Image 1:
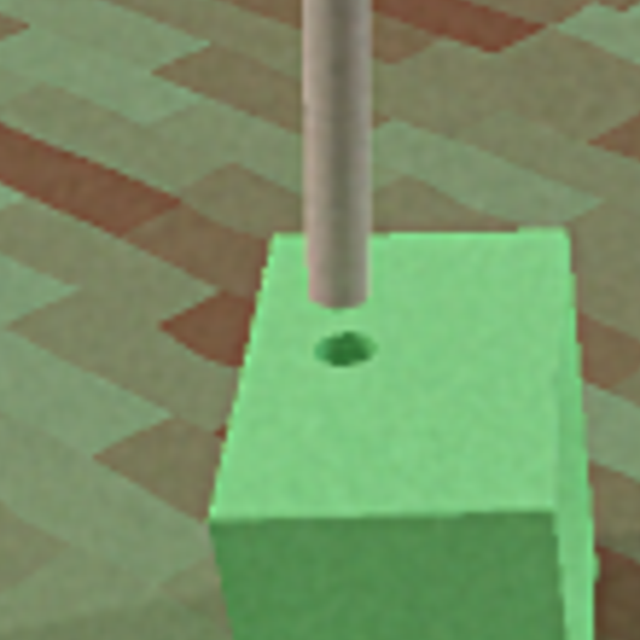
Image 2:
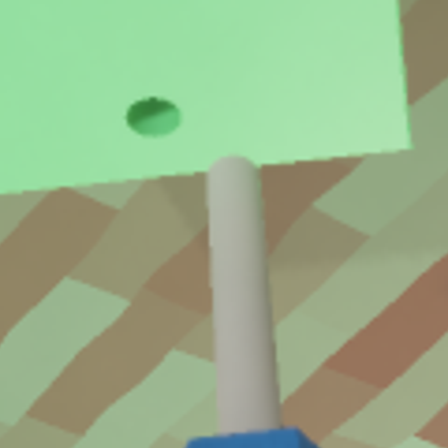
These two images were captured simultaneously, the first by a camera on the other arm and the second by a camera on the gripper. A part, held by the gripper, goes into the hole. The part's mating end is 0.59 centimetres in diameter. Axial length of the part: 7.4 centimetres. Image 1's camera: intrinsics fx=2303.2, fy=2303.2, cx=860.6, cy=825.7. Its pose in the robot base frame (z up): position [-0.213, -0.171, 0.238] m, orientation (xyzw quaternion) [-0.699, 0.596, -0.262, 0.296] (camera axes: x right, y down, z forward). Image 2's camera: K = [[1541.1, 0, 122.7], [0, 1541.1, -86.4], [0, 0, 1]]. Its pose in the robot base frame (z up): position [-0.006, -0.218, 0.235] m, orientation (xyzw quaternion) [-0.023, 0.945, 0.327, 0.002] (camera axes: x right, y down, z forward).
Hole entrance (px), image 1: [346, 349]
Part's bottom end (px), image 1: [337, 295]
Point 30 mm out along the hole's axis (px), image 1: [302, 78]
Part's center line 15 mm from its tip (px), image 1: [336, 158]
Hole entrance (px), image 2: [153, 117]
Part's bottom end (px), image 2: [233, 174]
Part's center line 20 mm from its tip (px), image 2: [242, 304]
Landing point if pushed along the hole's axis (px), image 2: [229, 98]
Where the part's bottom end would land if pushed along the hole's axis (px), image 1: [354, 397]
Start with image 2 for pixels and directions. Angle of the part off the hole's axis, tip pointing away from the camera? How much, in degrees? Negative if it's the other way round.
8
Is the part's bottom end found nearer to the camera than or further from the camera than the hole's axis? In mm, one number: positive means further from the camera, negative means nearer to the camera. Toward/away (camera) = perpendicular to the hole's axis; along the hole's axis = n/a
-2.9
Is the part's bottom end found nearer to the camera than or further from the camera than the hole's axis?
Nearer
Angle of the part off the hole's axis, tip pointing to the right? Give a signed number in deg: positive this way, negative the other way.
0
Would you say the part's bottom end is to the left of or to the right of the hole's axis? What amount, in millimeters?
8.9 mm right
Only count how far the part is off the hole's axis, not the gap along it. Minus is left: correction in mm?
-8.9 mm
